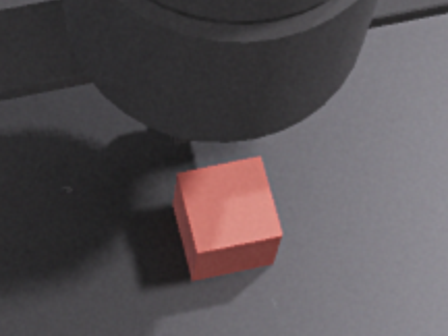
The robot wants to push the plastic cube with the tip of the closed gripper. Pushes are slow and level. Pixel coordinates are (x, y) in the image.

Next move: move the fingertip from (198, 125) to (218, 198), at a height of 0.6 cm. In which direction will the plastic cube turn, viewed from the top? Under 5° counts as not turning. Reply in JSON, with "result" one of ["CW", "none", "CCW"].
{"result": "none"}
